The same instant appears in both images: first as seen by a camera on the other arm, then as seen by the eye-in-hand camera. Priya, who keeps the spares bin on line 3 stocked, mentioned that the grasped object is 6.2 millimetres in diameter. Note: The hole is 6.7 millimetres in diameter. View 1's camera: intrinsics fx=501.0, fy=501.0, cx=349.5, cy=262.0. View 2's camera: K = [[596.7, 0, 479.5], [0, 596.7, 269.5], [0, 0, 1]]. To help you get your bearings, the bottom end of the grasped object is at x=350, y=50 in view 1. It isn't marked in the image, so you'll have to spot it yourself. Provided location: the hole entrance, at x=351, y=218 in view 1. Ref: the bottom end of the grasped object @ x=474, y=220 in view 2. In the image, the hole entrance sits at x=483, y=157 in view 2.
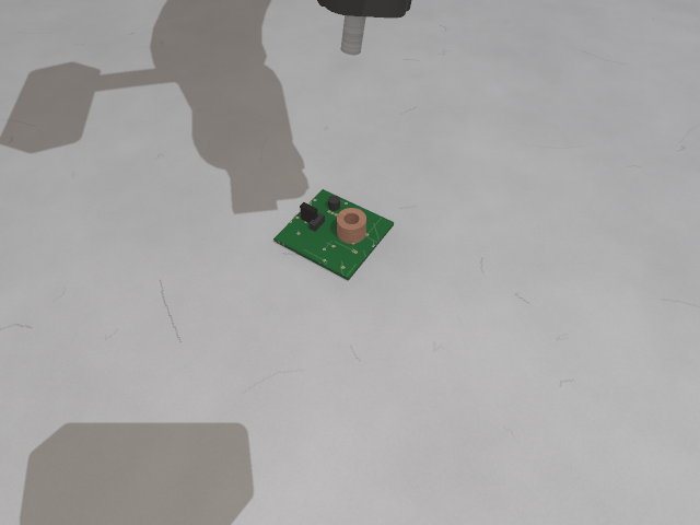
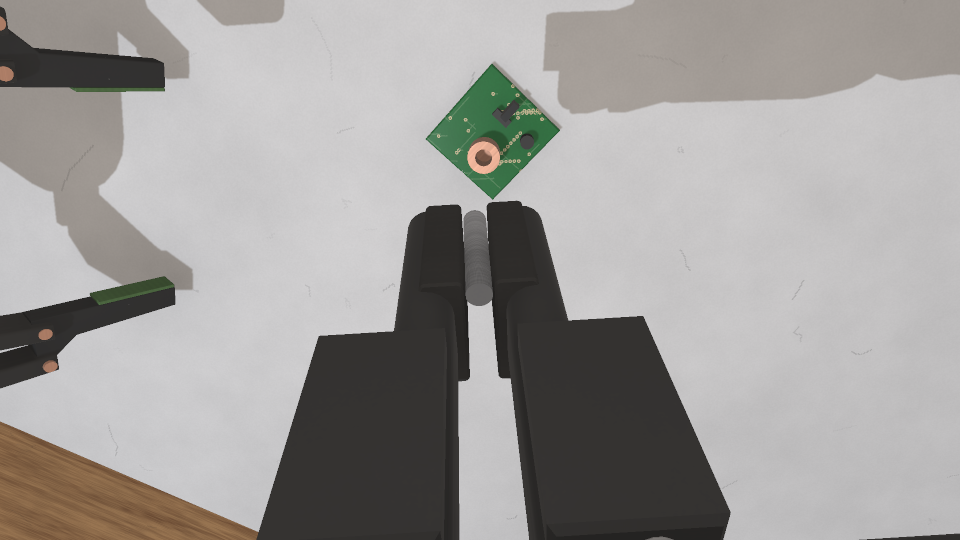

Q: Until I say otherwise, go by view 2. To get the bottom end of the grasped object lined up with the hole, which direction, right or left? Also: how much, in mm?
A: left, 0.1 mm
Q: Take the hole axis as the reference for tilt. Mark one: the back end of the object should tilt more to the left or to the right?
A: left
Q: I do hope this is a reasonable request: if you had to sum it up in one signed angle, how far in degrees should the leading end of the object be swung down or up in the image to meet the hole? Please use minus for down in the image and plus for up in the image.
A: -9°
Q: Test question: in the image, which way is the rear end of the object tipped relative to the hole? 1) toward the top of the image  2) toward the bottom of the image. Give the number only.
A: 2
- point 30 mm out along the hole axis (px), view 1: x=351, y=164
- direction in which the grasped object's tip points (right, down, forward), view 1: [-0.13, 0.69, 0.72]
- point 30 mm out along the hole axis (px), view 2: x=480, y=177
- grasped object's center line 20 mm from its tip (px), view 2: x=477, y=257
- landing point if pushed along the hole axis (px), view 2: x=483, y=157
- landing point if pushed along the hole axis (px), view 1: x=351, y=218
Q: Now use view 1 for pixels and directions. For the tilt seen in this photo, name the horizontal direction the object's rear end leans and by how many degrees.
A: Right, 8°
